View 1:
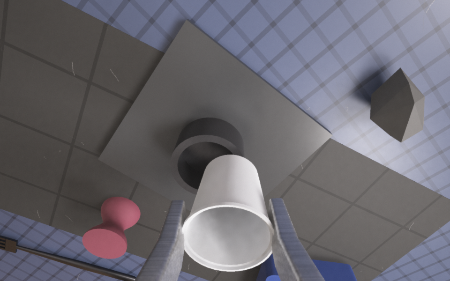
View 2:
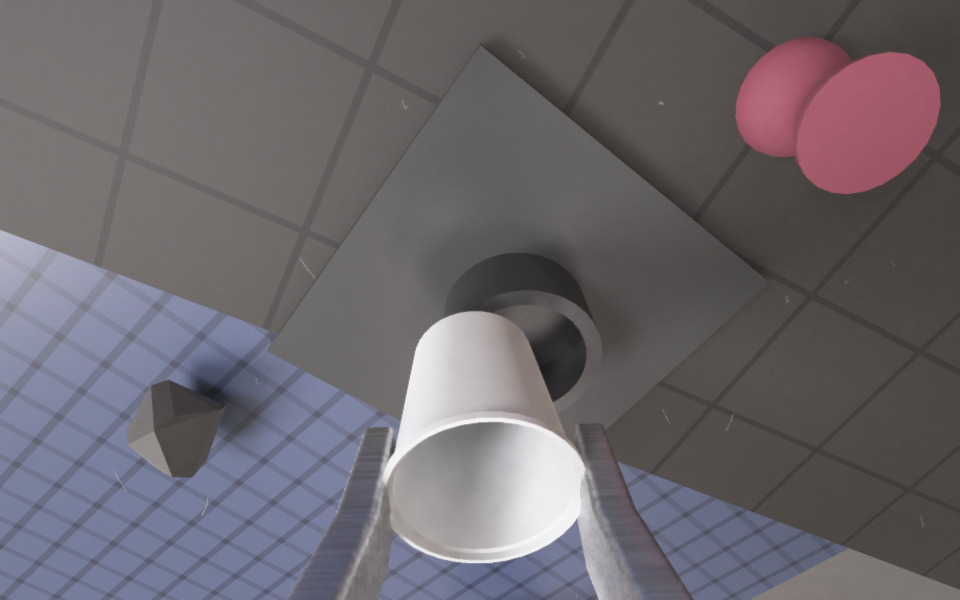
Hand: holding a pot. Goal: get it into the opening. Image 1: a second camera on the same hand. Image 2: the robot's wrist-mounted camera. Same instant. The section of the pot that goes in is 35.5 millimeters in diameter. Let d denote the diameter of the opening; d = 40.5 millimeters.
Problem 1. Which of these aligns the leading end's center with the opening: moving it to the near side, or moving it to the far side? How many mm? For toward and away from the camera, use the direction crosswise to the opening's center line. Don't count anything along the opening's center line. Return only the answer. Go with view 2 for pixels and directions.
far side, 5.5 mm
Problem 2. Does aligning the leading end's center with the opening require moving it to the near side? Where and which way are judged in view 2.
no
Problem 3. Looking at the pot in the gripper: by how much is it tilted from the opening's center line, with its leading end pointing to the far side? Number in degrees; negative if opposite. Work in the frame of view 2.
0
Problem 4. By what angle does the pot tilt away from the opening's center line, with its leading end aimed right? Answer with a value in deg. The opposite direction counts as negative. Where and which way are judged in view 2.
-1
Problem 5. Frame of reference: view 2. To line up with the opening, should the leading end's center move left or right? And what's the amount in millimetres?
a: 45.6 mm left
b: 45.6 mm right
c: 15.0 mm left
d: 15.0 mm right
d
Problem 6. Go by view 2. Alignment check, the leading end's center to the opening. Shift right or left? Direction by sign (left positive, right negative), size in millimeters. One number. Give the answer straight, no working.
-15.0
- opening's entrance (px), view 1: (207, 167)
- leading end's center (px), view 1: (230, 177)
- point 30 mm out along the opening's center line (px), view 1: (203, 198)
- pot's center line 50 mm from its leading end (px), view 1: (228, 238)
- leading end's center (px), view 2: (473, 361)
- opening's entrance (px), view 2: (522, 360)
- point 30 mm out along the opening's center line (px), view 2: (534, 426)
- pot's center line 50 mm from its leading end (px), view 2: (484, 492)
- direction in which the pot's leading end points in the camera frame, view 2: [-0.06, -0.50, 0.87]
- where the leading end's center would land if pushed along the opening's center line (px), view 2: (472, 351)
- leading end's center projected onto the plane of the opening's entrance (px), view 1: (230, 172)
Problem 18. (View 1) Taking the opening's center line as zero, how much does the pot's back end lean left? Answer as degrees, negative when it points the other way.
1
